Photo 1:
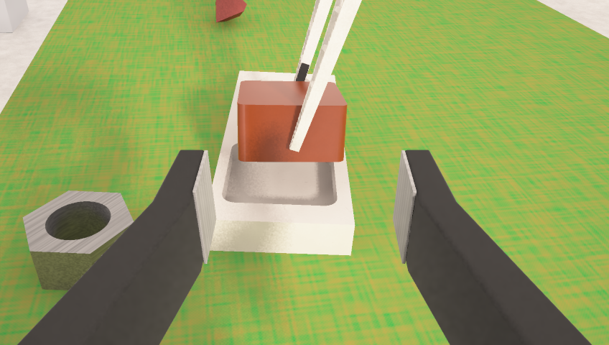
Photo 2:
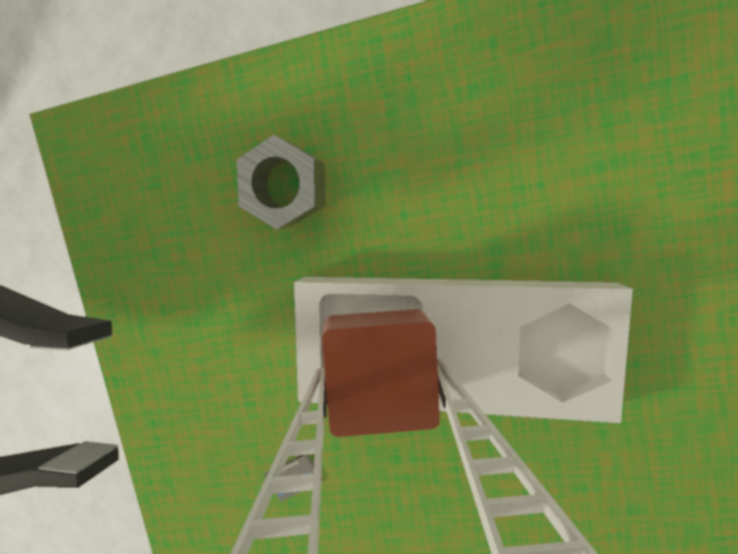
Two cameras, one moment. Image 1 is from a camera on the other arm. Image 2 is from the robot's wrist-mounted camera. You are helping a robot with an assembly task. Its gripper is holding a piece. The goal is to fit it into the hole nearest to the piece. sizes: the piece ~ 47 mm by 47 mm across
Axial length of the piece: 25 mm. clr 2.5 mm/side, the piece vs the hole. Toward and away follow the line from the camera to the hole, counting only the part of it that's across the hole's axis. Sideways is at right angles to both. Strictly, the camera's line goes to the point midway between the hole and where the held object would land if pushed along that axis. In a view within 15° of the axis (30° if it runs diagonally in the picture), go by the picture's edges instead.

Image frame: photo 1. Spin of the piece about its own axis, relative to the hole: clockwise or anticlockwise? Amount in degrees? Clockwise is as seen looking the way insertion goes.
3 degrees anticlockwise
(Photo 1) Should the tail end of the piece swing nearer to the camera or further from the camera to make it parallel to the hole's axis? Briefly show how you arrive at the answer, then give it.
If it were straight, the piece would be seen about 59° from end-on
It's seen about 71° from end-on
Its tail end leans 71 - 59 = 12° further from the camera, so its leading end points nearer to the camera
Answer: nearer
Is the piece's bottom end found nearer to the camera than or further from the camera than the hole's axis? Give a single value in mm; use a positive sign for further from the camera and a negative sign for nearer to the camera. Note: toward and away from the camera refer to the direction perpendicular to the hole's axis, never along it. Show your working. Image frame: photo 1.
Photo 1: leading end at [289, 144], hole at [281, 171]
Photo 2: leading end at [378, 360], hole at [370, 345]
Let g be the gap along the axis, d the offset away from photo 1's camera, and s the offset to the right in photo 1
s ≈ 3.4 mm
In photo 1 it looks 13.0 mm out along the axis: 0.83 g + 0.56 d = 13.0
In photo 2 it looks 6.6 mm across the axis (right is positive): 0.89 d + 0.45 s = 6.6
Solving: g = 11.8 mm, d = 5.7 mm
Answer: 5.7
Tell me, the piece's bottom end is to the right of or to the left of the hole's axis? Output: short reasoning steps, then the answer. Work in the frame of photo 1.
Leading end at [289, 144], hole at [281, 171]
Gap along the axis ≈ 11.9 mm
Pushed straight in, it lands at [288, 165]
Its miss has a component of 6.9 px to the right
Scale that way ≈ 2.06 px/mm
Offset = 6.9 / 2.06 = 3.3 mm
Answer: right
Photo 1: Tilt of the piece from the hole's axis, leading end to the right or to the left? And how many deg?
1 degree right
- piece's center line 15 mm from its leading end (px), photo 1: [289, 114]
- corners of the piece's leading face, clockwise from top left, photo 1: [241, 129], [331, 130], [344, 162], [237, 161]
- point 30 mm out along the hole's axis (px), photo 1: [282, 116]
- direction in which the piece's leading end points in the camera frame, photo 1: [-0.03, 0.92, 0.38]
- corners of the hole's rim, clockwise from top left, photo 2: [318, 293], [422, 295], [421, 397], [321, 391]
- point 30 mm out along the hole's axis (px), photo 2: [359, 366]
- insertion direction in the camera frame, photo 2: [0.16, -0.16, 0.97]
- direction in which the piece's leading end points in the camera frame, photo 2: [-0.04, -0.14, 0.99]
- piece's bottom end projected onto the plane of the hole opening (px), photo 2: [381, 352]
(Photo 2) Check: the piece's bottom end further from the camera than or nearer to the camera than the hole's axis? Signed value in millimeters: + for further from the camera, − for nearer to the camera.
0.7
